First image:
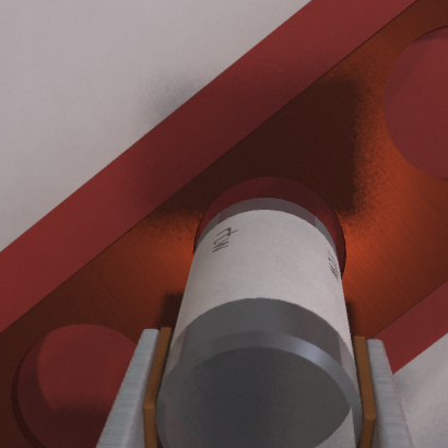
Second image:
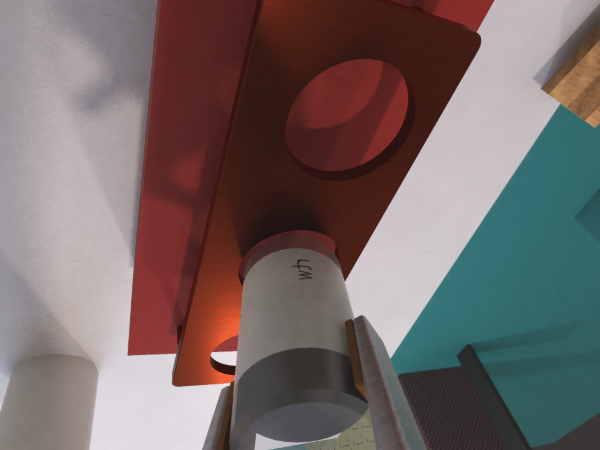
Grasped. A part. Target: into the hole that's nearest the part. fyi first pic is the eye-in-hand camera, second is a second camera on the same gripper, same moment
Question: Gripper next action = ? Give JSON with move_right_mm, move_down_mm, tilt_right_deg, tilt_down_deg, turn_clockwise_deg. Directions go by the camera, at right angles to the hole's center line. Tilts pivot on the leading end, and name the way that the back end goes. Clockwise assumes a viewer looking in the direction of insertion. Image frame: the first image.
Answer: {"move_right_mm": 1.0, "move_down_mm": -1.7, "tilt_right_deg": 1, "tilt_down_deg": -18, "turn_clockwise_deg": 0}
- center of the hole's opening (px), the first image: [269, 253]
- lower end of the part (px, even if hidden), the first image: [265, 262]
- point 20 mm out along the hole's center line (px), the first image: [269, 262]
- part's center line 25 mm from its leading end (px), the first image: [263, 305]
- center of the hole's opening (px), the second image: [290, 267]
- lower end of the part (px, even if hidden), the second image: [292, 274]
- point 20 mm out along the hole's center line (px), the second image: [301, 307]
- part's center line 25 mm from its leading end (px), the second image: [296, 316]
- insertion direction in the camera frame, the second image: [-0.23, -0.68, 0.70]
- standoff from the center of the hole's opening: 5 mm
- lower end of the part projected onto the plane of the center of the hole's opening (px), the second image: [289, 264]
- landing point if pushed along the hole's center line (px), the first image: [265, 259]
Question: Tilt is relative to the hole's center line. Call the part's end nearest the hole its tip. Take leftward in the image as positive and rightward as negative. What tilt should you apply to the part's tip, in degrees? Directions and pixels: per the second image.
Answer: 6°
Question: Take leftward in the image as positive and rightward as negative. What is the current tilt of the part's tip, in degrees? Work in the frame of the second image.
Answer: -6°
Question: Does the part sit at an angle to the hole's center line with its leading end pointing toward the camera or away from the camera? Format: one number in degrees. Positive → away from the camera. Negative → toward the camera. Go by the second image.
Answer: 17
